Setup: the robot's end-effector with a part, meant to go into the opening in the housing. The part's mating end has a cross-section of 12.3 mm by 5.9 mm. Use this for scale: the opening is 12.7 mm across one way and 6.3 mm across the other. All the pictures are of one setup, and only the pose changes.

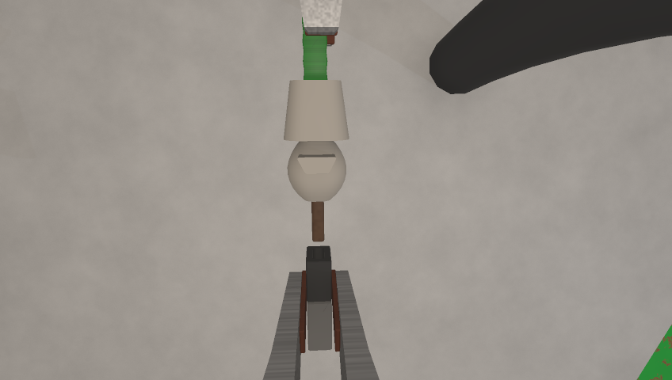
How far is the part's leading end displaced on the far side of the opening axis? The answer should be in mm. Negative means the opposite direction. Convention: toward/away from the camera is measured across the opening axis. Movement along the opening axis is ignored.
0.0
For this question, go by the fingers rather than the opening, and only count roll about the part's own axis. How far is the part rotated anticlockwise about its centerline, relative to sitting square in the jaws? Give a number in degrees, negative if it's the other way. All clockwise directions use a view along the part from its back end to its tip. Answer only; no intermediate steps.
0.0
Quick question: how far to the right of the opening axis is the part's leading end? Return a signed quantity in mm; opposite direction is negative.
0.0
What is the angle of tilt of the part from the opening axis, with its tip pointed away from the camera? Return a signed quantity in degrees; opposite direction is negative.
0.0
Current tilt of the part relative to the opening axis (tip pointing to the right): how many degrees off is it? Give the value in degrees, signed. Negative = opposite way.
0.0

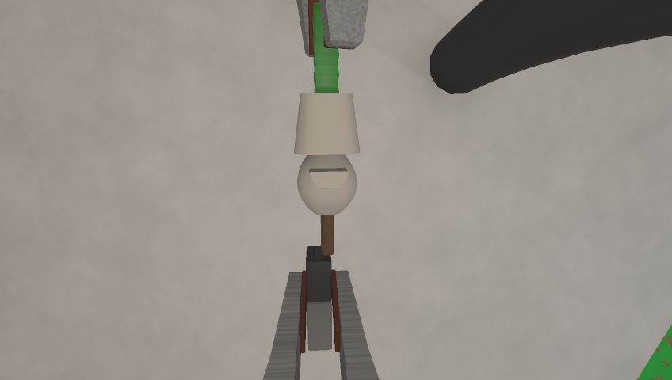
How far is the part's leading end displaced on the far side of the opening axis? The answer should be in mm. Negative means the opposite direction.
-3.6
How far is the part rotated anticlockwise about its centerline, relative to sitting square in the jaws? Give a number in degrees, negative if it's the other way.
-15.6
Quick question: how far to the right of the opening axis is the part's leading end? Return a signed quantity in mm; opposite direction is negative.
4.4
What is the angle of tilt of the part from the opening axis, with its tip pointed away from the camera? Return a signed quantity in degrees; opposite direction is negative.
0.0
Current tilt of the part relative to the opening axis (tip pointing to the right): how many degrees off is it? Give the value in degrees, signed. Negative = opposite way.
0.0

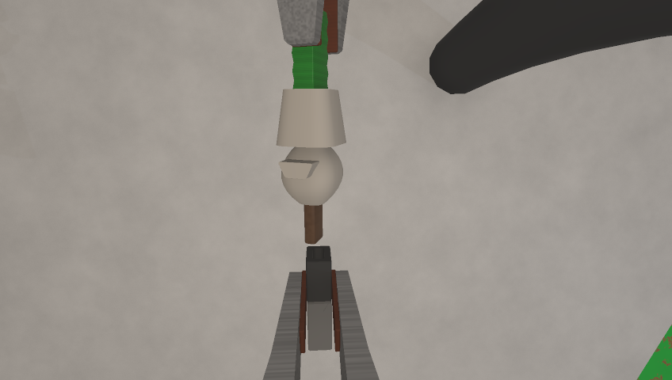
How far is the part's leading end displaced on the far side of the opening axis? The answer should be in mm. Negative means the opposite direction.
5.0
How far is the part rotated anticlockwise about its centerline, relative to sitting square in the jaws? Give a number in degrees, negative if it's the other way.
0.0
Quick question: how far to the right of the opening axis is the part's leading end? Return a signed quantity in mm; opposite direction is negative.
-2.2
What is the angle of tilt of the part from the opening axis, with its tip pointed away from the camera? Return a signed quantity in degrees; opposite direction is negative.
-0.2
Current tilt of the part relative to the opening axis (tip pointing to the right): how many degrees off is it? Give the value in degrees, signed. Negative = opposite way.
-0.2

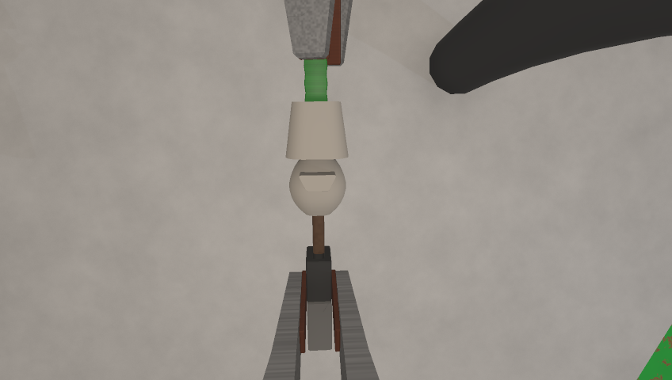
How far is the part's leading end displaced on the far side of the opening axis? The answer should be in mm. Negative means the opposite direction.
4.8
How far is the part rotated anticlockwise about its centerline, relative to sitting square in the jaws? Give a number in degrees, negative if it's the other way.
16.8
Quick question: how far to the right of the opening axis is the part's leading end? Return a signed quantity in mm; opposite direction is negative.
0.2
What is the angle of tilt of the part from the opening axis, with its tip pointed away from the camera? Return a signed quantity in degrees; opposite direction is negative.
0.0
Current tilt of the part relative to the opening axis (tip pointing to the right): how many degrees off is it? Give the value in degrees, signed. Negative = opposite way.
0.0

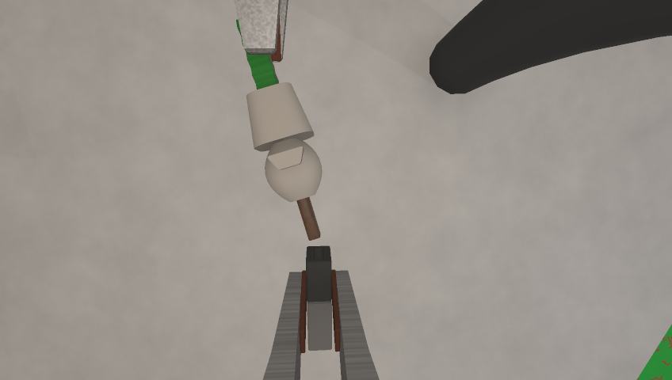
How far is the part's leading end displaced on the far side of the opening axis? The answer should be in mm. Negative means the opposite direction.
0.0
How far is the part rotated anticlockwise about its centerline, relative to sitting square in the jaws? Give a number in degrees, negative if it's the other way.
1.7
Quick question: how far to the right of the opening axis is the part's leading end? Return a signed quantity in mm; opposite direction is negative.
-1.6
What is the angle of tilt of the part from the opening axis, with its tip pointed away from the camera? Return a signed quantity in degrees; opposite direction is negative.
-12.5
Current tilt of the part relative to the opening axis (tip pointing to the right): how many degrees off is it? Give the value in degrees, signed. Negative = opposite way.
15.8

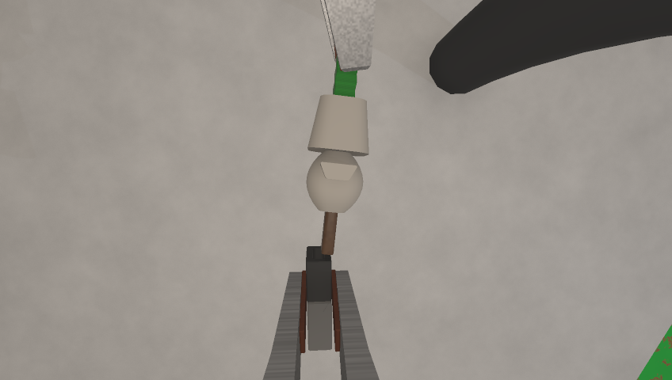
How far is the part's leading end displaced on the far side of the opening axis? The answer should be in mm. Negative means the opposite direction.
-3.4
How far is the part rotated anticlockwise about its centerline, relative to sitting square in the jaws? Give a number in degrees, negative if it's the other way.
-2.9
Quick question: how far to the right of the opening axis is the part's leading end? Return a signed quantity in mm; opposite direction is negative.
4.2
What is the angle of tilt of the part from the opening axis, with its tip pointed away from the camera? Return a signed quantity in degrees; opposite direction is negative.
-11.9
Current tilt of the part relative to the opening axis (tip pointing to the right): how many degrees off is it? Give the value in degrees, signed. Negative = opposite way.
-6.7

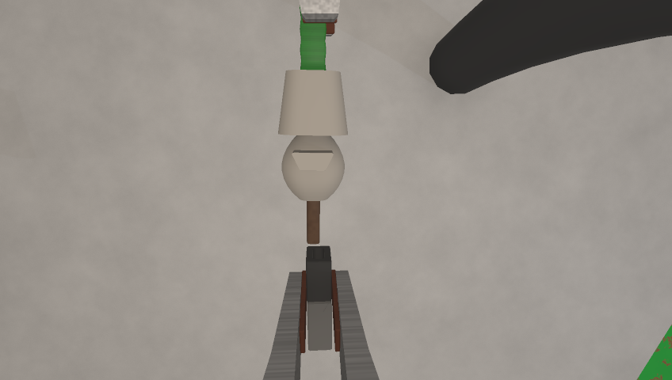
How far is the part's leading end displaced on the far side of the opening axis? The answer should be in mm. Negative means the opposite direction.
-9.2
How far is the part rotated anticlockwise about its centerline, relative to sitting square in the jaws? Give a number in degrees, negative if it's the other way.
0.0
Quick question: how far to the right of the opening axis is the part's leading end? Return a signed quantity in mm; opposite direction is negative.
-2.3
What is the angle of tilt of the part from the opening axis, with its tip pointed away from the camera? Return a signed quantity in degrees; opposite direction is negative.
-0.6
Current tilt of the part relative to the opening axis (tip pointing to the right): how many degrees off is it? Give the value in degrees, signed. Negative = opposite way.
-1.1

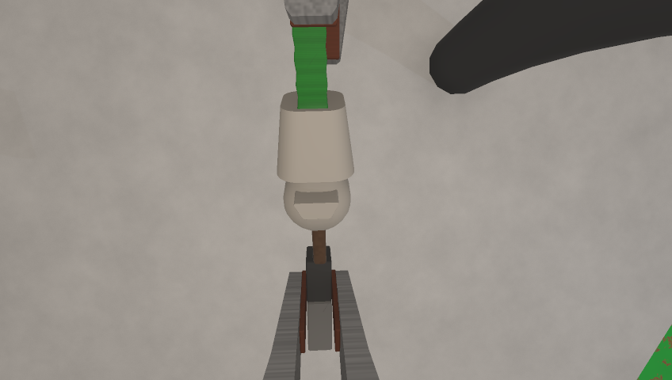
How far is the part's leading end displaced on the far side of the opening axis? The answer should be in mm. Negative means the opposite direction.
-10.7
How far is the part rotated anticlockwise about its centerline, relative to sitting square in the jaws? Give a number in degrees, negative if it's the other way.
4.7
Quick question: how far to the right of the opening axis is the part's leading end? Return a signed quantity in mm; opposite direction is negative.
0.7
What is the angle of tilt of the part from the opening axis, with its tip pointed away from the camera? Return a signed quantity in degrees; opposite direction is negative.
18.2
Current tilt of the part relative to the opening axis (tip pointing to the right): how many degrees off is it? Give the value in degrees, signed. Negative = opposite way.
1.2
